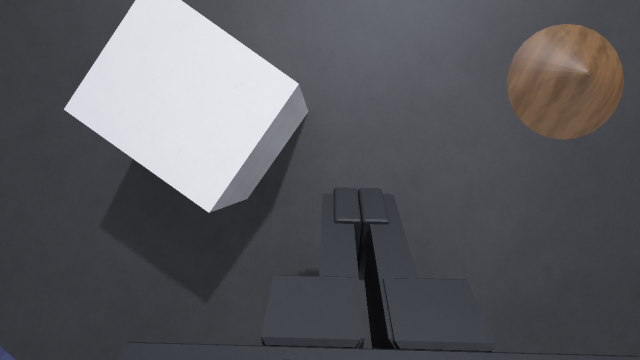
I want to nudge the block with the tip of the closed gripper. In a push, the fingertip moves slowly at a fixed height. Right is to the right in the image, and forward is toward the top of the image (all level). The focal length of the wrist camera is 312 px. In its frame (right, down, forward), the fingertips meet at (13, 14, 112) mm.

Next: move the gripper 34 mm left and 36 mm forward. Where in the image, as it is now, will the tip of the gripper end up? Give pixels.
(260, 117)

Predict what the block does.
It slides, and turns counterclockwise by about 15° (seen from above).
